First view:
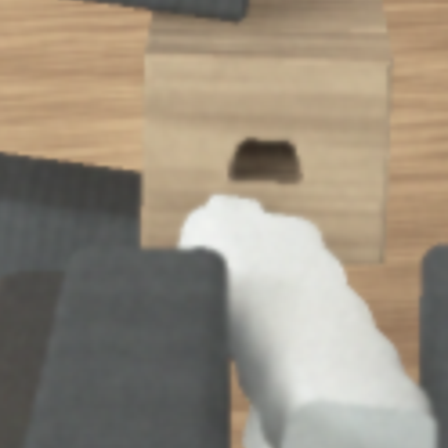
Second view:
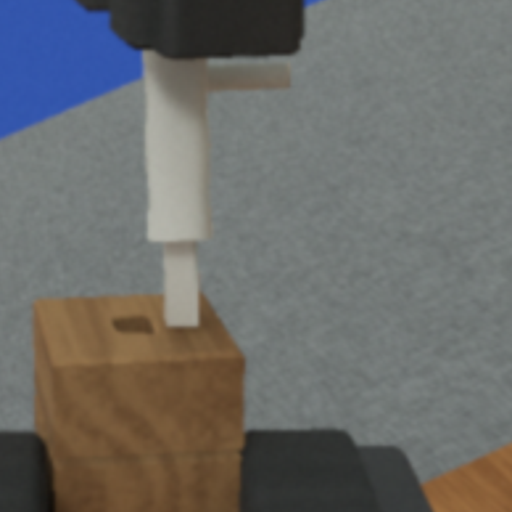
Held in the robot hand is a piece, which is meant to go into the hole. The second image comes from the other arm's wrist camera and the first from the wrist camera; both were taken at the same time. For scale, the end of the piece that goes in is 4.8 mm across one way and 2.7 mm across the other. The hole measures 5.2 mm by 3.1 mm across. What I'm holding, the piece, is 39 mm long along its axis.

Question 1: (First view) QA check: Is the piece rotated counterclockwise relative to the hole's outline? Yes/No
No

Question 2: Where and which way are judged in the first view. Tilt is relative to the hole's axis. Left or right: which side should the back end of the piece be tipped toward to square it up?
Left

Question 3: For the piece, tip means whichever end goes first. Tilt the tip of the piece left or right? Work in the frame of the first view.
Right

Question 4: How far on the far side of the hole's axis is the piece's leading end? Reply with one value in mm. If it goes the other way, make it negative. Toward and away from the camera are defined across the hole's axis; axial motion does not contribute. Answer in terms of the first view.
3.7
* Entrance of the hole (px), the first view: (265, 162)
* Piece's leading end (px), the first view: (231, 214)
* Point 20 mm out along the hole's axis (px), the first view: (265, 259)
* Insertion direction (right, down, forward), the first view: [-0.02, -0.24, 0.97]
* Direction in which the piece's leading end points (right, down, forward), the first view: [-0.21, -0.25, 0.95]
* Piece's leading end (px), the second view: (182, 323)
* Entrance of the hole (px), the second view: (133, 323)
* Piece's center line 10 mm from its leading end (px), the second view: (179, 198)
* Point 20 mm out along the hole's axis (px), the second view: (133, 78)
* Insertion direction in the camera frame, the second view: [0.01, 0.96, 0.29]
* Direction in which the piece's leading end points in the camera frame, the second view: [0.03, 0.99, 0.10]
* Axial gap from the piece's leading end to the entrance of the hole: 0.5 mm
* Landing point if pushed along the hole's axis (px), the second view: (182, 330)
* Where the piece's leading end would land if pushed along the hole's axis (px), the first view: (231, 212)

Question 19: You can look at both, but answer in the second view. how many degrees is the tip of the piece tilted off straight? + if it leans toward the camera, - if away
+11°

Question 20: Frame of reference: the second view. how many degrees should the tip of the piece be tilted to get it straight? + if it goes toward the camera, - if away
-11°
